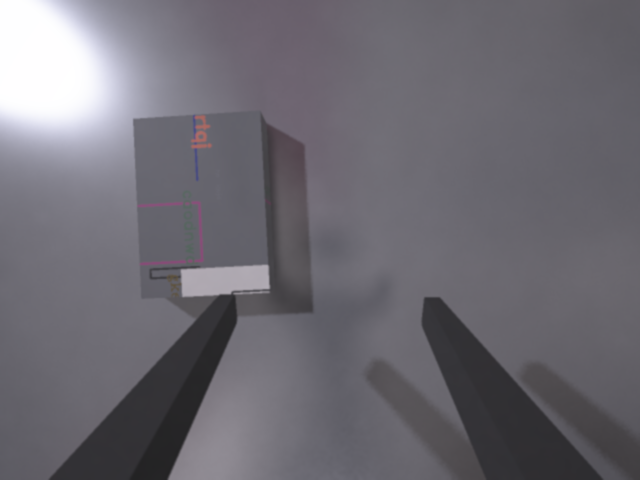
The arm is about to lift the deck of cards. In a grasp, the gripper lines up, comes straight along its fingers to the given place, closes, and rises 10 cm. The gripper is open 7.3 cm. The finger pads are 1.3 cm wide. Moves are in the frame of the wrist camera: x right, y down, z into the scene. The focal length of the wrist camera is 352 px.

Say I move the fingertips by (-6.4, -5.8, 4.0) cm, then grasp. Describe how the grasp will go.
It's held firmly, and lifts cleanly.

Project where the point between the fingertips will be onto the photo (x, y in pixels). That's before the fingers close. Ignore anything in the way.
(201, 179)

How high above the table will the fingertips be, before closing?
1.5 cm
